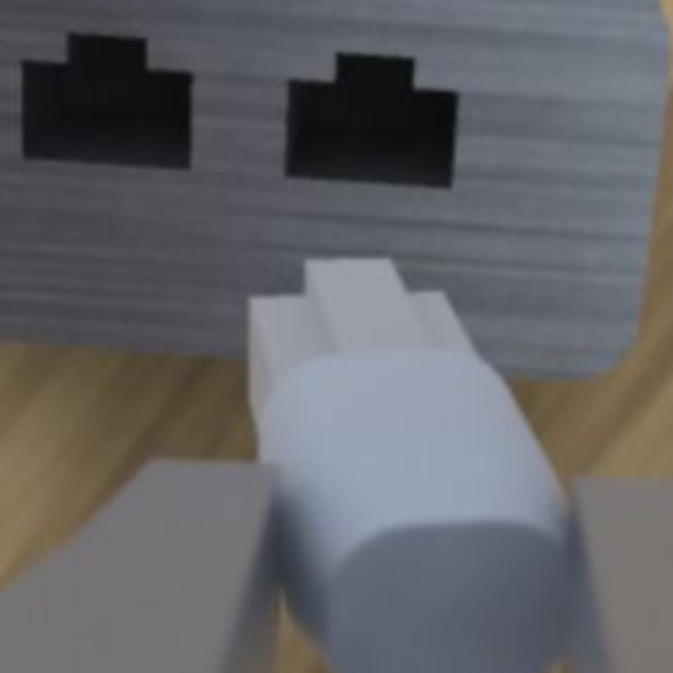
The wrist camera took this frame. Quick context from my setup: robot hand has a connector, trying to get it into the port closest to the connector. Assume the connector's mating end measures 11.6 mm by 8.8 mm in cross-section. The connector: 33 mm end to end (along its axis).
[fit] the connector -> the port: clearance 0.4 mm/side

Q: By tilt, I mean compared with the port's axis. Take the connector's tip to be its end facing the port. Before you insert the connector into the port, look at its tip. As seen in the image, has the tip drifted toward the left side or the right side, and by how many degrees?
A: The left side, 11 degrees

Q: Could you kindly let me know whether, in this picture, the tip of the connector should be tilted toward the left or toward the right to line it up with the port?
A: The tip should be tilted toward the right.

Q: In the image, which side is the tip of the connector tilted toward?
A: Left

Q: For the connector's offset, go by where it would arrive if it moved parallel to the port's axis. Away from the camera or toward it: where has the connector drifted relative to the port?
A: Away from it

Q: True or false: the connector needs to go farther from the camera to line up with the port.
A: False

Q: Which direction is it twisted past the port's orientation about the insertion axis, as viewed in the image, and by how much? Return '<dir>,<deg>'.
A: counterclockwise,2

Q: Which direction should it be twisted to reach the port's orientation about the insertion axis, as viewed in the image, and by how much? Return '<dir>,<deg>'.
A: clockwise,2
